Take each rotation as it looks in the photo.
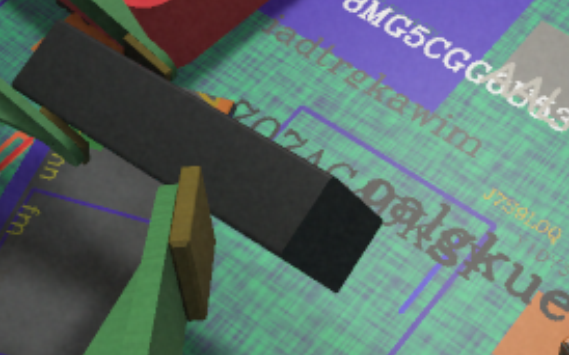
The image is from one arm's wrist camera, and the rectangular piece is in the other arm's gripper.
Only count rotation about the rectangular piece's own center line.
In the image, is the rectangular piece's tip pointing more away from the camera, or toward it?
Toward

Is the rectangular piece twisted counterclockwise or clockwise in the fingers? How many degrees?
19° counterclockwise
